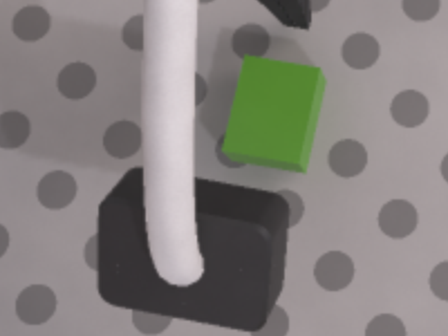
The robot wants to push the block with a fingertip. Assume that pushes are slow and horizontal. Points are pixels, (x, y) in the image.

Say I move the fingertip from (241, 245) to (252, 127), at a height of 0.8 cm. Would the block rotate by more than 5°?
Yes
